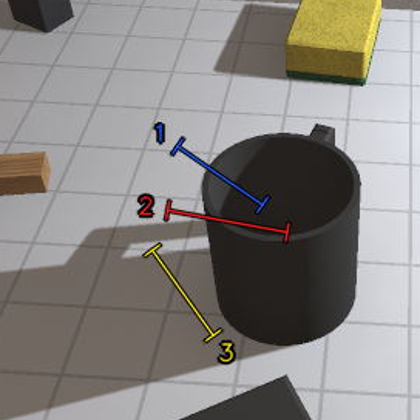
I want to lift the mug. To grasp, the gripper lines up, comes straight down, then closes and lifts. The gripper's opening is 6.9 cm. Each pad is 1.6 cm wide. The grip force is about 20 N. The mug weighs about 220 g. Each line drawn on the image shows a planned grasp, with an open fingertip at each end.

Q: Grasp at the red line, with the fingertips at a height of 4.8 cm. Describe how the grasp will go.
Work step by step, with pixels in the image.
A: Open fingertips: (167, 210) and (287, 232)
Way in: clear.
The fingers overlap it by 3.7 cm from their tips.
Width at the pads: 0.3 cm
Once gripped, the pads press on it head-on.
Weight: about 220 g
Center of mass: (288, 240), 3.9 cm horizontally from the middle of where it's gripped
The pads can hold that.
Answer: It's held firmly, and lifts cleanly.
